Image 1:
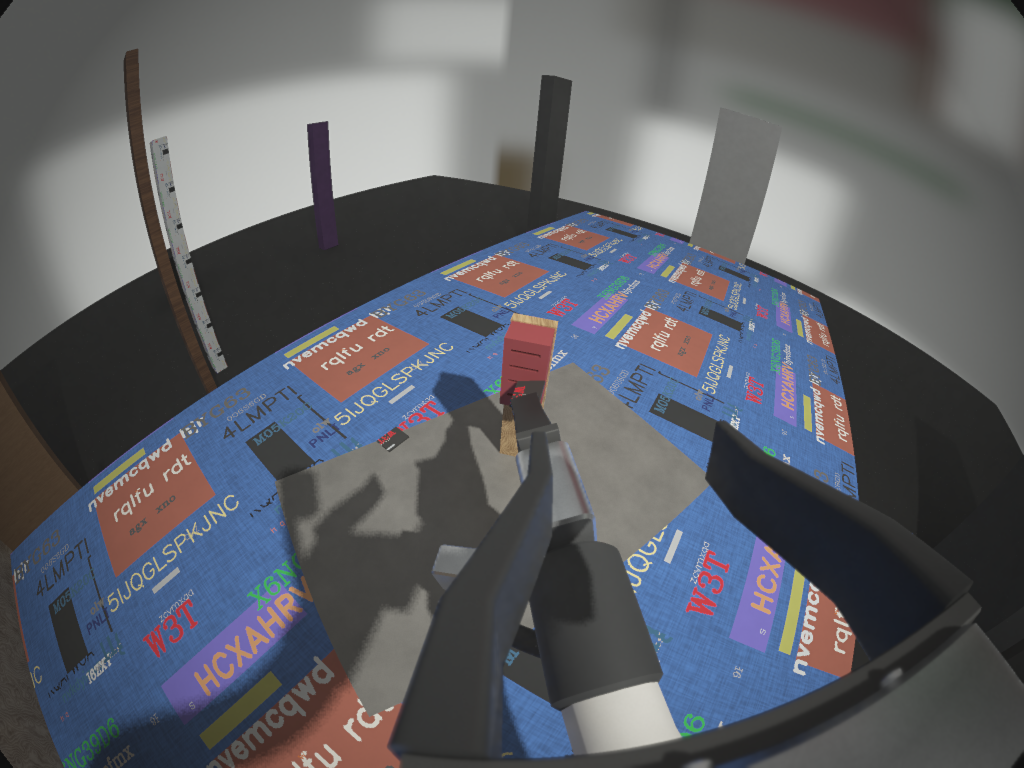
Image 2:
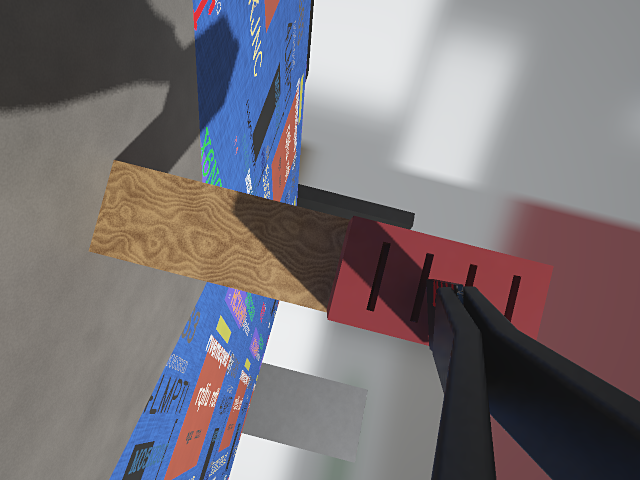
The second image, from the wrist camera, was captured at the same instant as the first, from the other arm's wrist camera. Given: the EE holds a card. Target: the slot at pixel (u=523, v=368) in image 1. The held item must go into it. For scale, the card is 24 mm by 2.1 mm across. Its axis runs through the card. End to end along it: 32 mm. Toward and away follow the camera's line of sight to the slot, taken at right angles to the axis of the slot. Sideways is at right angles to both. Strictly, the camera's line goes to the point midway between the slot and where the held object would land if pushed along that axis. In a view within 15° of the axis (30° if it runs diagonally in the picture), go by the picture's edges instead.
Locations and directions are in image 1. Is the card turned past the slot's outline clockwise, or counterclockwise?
counterclockwise
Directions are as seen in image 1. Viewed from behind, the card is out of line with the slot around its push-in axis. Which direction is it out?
Counterclockwise
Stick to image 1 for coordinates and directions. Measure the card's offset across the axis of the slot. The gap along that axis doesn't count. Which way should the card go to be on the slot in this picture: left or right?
left
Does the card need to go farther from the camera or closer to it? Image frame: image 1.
Closer to the camera, by 9.7 mm.
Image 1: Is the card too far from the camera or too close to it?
Too far from the camera, by 9.7 mm.
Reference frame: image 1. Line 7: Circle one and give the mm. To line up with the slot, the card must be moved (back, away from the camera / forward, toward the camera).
Forward, toward the camera, 9.7 mm
